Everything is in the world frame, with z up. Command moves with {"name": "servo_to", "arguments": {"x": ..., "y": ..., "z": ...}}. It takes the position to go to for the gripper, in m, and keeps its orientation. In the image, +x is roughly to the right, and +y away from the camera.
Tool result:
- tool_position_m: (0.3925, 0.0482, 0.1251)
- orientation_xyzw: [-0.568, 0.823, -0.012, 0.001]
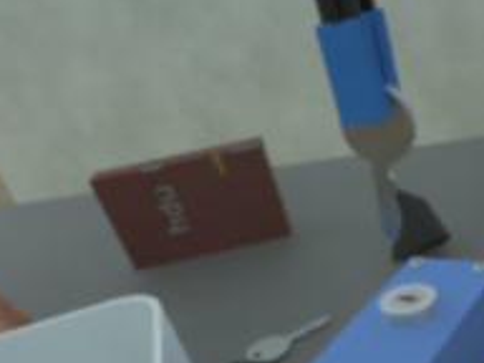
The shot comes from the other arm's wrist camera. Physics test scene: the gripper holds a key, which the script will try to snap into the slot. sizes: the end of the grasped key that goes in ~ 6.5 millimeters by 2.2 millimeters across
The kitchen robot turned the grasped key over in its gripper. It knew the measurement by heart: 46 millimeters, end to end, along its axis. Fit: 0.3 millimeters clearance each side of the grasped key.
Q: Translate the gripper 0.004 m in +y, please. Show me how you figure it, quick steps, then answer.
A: Now at (0.3925, 0.0482, 0.1251)
Move by (0.0000, 0.0040, 0.0000)
x: 0.3925 + 0.0000 = 0.3925
y: 0.0482 + 0.0040 = 0.0522
z: 0.1251 + 0.0000 = 0.1251
Answer: {"name": "servo_to", "arguments": {"x": 0.3925, "y": 0.0522, "z": 0.1251}}
